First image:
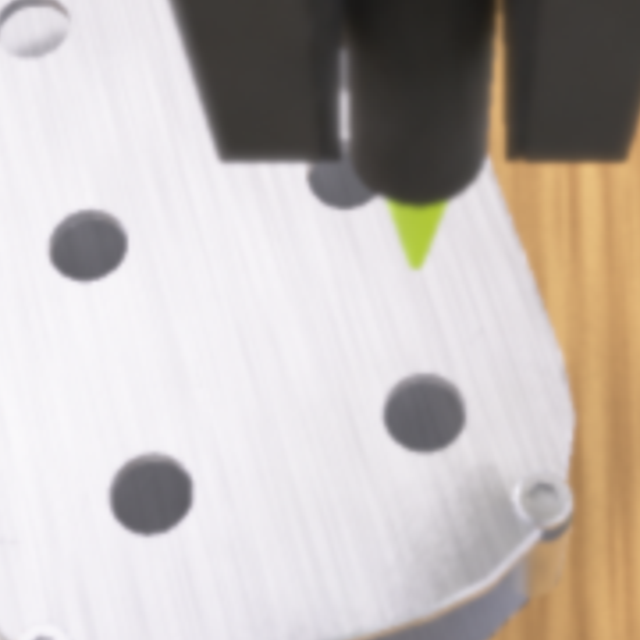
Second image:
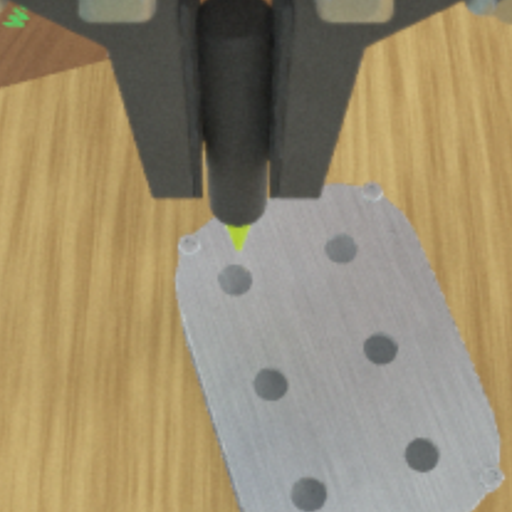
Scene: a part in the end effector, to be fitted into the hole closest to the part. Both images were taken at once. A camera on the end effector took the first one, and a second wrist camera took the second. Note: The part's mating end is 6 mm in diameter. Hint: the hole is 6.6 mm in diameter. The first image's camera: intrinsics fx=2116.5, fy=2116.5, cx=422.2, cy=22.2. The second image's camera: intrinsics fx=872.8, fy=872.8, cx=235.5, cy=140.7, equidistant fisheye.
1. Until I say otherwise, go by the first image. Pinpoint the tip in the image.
(416, 262)
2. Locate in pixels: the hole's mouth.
(424, 412)
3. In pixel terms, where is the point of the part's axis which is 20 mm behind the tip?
(418, 124)
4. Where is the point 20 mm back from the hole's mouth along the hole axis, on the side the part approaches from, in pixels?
(425, 308)
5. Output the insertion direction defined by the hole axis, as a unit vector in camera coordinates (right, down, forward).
[0.00, 0.52, 0.85]
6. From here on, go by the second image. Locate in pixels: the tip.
(238, 247)
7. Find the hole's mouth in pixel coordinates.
(235, 279)
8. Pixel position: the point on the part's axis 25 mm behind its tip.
(237, 177)
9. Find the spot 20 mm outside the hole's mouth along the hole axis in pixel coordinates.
(234, 236)
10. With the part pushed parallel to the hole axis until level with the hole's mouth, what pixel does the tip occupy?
(238, 293)
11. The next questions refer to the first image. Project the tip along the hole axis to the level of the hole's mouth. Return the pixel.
(415, 378)
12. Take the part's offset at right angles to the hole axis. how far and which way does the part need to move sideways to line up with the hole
1 mm right
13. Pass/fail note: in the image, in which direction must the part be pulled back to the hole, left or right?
Right
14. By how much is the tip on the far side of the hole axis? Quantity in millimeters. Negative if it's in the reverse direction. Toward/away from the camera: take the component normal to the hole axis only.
3
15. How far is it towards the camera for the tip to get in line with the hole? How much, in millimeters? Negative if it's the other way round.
3
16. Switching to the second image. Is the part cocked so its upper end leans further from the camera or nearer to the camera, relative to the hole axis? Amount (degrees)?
0 degrees
